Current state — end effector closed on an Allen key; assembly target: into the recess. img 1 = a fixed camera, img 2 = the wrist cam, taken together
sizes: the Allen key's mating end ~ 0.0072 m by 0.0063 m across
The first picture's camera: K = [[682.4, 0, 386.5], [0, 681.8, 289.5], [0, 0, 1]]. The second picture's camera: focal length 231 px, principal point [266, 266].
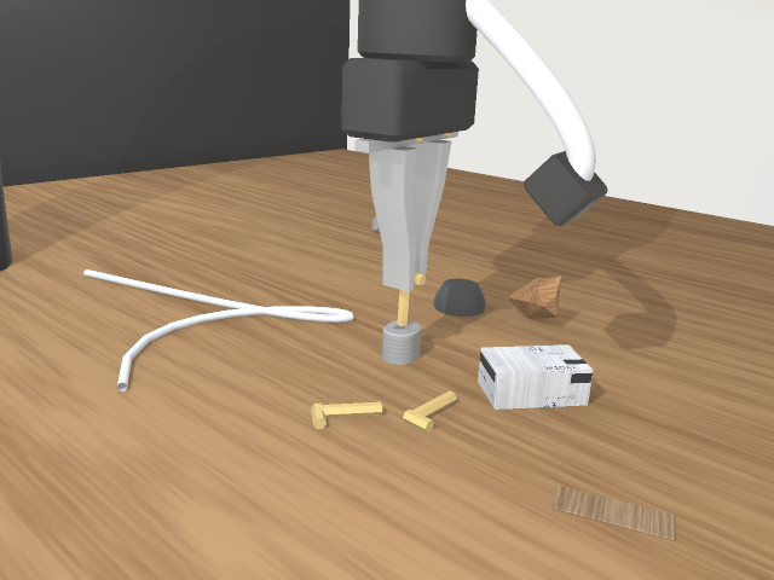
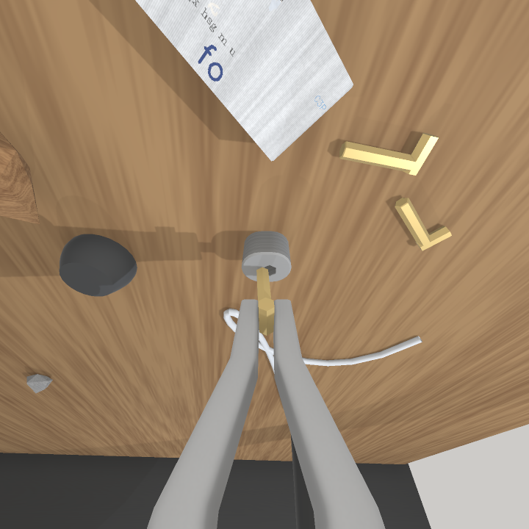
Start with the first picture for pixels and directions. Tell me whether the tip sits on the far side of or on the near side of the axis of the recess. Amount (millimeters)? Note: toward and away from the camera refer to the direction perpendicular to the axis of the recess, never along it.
far side, 3.5 mm

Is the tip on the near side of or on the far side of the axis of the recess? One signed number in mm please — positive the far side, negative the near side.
3.5

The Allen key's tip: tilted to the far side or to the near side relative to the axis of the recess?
far side
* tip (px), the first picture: [402, 324]
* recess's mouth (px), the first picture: [399, 327]
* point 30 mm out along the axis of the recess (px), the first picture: [401, 282]
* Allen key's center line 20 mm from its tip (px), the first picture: [404, 296]
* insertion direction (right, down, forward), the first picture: [-0.04, 0.94, 0.34]
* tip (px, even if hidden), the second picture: [262, 271]
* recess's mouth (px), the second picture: [269, 270]
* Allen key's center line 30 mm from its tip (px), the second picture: [265, 314]
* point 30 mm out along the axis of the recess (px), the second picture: [270, 316]
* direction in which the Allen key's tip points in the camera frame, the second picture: [-0.06, -0.62, 0.78]
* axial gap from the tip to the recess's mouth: 0.4 mm
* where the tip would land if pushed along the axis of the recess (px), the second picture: [262, 271]
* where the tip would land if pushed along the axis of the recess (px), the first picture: [402, 325]
